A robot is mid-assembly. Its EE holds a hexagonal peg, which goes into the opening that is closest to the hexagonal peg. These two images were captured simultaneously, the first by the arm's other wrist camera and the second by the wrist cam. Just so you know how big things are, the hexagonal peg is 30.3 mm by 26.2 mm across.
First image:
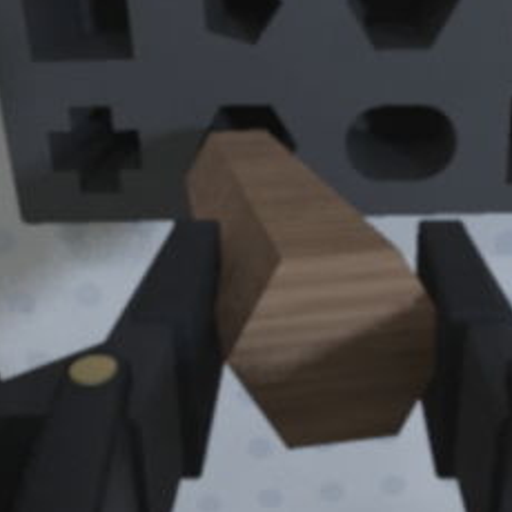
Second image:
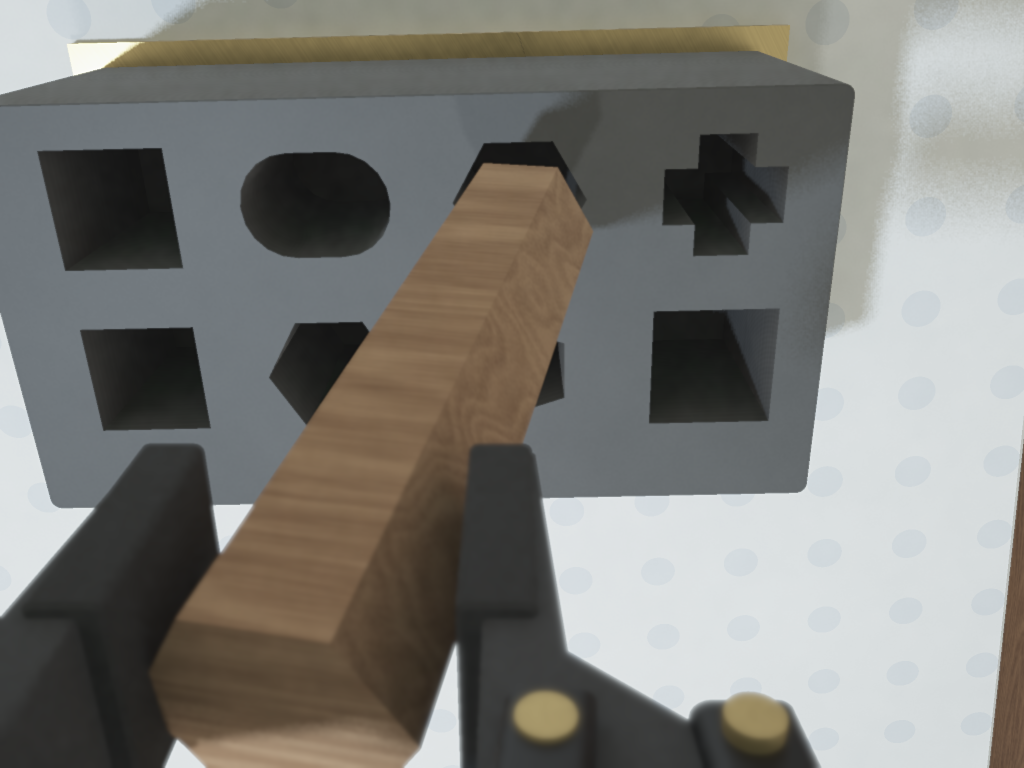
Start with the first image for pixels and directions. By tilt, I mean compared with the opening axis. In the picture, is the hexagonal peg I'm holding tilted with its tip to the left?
Yes
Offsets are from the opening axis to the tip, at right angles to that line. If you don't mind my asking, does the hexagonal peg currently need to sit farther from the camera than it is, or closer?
closer
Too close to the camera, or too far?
Too far.
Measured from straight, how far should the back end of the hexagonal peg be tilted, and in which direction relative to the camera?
12°, away from the camera
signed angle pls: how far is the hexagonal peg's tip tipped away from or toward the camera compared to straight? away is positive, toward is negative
+12°
